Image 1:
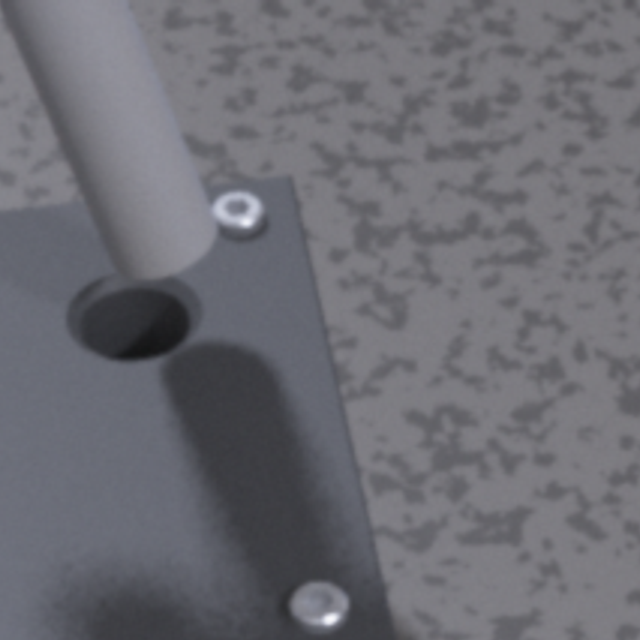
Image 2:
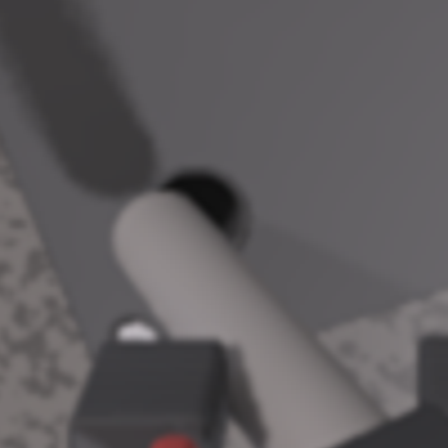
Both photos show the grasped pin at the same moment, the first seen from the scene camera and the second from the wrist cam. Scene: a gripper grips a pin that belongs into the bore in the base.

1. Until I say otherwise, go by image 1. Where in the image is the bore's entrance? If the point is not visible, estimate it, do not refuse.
[134, 315]
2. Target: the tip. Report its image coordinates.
[164, 242]
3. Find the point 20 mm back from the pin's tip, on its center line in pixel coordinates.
[79, 42]
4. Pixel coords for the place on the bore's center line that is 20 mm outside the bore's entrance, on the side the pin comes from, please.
[117, 122]
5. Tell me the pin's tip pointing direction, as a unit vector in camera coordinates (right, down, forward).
[0.33, 0.64, 0.70]
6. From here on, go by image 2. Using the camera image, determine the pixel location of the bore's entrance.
[195, 219]
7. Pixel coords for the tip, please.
[159, 237]
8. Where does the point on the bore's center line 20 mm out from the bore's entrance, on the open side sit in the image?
[194, 287]
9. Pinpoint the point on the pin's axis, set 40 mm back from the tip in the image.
[290, 397]
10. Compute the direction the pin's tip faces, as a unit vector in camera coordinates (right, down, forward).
[-0.36, -0.35, 0.86]
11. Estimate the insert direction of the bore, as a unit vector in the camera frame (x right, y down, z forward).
[-0.09, -0.38, 0.92]
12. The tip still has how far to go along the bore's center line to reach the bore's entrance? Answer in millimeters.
9.1 mm
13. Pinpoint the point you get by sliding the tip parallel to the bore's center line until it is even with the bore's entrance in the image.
[162, 208]
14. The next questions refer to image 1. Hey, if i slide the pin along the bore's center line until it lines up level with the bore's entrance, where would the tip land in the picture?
[170, 328]
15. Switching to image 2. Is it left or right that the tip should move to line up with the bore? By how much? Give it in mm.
Right, 3.5 mm
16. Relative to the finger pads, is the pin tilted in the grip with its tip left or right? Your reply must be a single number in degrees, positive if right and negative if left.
-21
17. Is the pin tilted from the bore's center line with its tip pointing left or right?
Left
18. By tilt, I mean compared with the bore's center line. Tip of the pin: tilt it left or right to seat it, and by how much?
Right by 16°
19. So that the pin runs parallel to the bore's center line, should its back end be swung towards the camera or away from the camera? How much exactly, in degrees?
Away, 2°
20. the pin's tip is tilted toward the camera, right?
no
